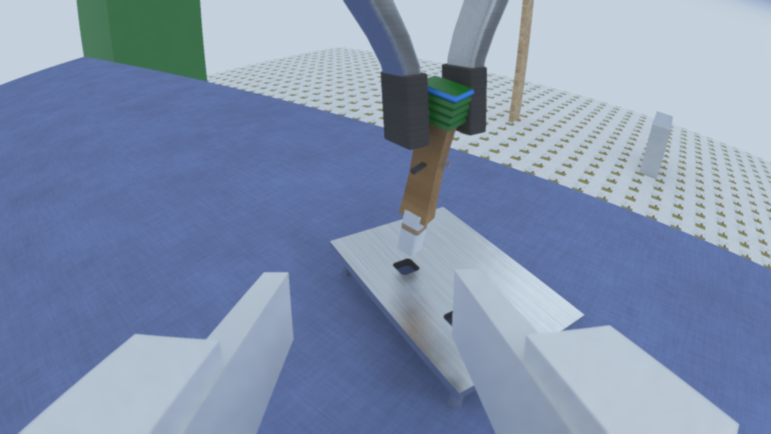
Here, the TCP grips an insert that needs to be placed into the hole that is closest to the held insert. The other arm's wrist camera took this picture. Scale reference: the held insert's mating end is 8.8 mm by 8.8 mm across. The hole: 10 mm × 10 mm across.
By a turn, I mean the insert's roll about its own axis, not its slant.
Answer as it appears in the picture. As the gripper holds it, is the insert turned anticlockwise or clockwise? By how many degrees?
23° anticlockwise
